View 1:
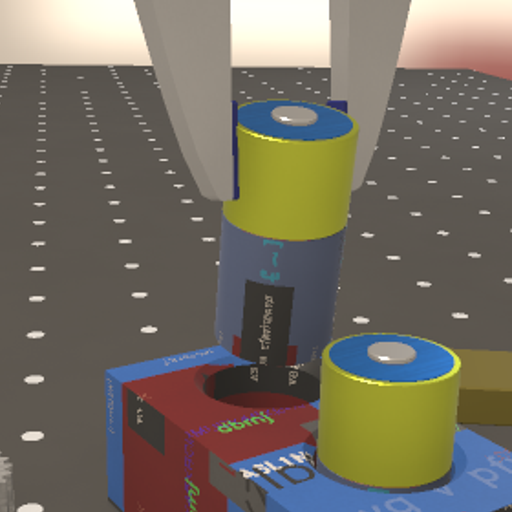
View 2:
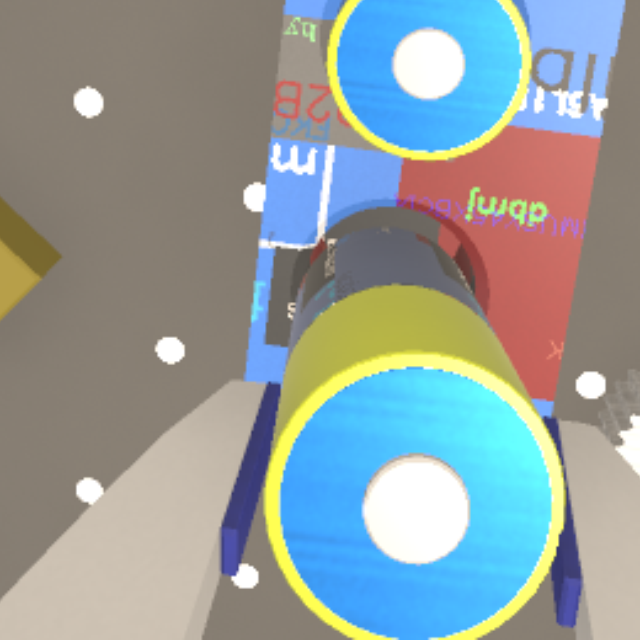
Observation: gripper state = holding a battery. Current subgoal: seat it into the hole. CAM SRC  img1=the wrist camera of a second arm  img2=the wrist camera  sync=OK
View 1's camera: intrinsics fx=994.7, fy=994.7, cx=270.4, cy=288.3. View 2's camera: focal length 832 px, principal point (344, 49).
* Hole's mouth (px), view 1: (264, 379)
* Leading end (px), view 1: (273, 335)
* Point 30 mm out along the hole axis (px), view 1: (268, 251)
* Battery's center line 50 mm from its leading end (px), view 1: (294, 119)
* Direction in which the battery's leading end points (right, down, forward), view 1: [-0.08, 0.88, 0.47]
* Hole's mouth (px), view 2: (389, 293)
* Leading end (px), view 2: (384, 315)
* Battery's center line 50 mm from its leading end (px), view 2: (415, 504)
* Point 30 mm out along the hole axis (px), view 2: (385, 404)
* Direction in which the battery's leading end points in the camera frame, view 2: [-0.01, 0.00, 1.00]
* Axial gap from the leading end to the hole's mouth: 11.0 mm
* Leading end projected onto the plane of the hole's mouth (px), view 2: (385, 282)
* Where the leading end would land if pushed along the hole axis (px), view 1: (271, 381)
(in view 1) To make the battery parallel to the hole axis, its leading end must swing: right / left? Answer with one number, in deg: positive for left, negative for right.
-3
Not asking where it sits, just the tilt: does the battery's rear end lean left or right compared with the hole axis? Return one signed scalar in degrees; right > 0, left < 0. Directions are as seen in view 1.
3
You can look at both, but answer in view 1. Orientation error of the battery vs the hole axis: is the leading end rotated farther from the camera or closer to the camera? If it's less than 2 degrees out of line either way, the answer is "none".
Farther
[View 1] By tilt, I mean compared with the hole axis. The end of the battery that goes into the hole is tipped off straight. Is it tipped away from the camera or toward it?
away
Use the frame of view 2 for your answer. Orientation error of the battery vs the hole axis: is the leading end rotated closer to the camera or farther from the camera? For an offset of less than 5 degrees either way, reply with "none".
Farther
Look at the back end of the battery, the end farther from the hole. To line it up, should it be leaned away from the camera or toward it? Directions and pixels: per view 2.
Away
